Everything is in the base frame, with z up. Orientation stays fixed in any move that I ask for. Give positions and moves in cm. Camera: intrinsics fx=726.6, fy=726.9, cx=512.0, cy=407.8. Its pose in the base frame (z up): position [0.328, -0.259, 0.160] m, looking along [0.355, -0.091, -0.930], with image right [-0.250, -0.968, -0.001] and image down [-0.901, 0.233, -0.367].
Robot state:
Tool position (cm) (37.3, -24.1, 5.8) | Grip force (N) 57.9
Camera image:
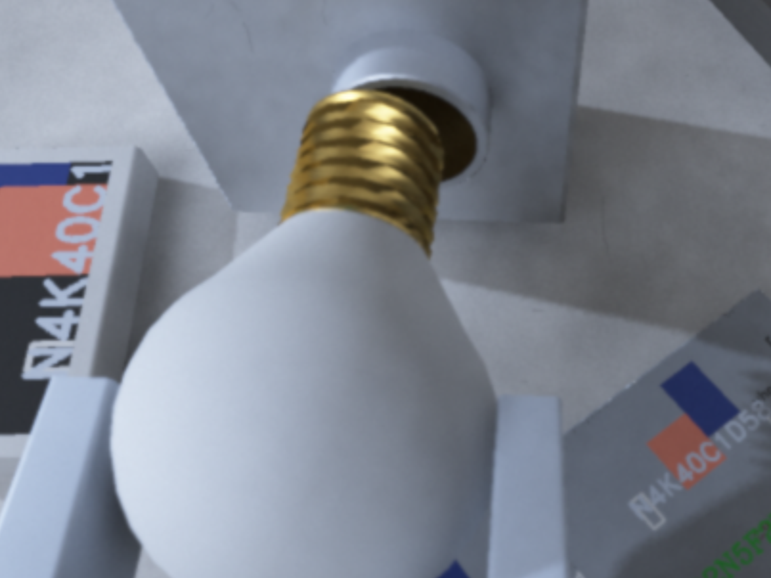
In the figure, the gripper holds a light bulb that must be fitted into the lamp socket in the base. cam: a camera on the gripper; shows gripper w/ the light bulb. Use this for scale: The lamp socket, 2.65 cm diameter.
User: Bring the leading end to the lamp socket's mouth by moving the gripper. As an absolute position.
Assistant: (37.6, -24.7, 5.3)
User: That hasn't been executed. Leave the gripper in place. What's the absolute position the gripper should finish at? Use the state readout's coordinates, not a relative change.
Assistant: (37.3, -24.1, 5.8)
